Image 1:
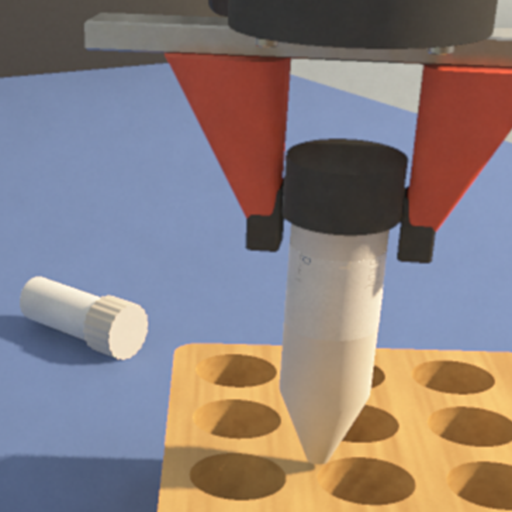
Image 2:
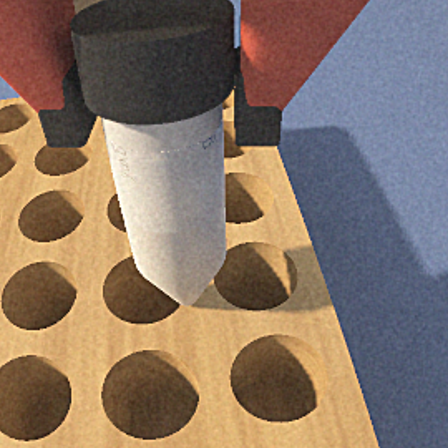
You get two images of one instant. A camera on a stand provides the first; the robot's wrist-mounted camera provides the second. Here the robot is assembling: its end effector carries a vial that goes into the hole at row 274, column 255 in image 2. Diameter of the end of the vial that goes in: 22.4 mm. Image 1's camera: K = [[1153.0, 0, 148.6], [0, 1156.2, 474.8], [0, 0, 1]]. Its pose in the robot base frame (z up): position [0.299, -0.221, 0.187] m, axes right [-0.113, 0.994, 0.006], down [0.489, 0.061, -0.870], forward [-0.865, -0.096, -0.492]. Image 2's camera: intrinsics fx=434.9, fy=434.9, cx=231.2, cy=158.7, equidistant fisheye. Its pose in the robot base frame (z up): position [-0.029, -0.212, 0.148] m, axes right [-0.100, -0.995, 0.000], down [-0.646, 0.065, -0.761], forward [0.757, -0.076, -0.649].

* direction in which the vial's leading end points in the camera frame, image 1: [-0.01, 0.85, 0.53]
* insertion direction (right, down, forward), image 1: [-0.01, 0.87, 0.49]
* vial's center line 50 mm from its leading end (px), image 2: x=166, y=151

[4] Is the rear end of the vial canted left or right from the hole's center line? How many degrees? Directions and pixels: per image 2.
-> left, 0.4°
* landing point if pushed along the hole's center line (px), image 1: x=316, y=466

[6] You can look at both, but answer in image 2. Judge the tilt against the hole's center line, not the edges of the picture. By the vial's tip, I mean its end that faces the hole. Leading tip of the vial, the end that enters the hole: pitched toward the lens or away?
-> Toward the lens

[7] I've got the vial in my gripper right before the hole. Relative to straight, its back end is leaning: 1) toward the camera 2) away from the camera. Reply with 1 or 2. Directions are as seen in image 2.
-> 2

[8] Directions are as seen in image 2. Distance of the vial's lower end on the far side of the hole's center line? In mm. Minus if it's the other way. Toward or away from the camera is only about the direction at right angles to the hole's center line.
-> -9

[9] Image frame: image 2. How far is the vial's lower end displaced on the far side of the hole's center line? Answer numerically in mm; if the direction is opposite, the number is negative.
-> -9
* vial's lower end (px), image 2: x=187, y=297
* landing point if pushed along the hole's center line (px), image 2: x=187, y=301
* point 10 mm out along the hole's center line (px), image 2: x=257, y=254
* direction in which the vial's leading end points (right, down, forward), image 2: [0.01, 0.79, 0.61]
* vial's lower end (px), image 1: x=317, y=458
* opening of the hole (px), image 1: x=237, y=475
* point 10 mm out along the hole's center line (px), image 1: x=239, y=441
